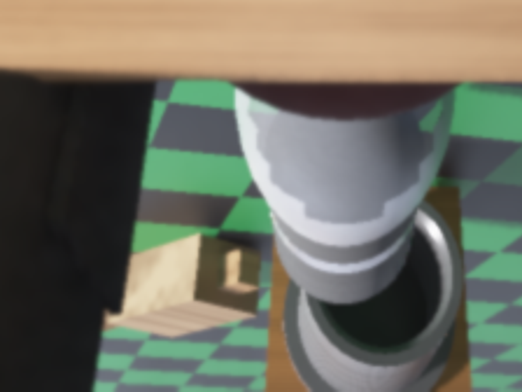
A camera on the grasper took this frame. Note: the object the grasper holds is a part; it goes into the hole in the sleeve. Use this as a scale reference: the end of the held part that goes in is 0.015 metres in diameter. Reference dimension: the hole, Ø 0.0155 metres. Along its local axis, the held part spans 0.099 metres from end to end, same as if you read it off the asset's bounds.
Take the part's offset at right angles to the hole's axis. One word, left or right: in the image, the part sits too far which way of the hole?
left
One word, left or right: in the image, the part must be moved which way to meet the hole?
right
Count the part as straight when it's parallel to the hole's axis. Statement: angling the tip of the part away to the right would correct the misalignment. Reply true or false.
false
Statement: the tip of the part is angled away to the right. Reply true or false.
true
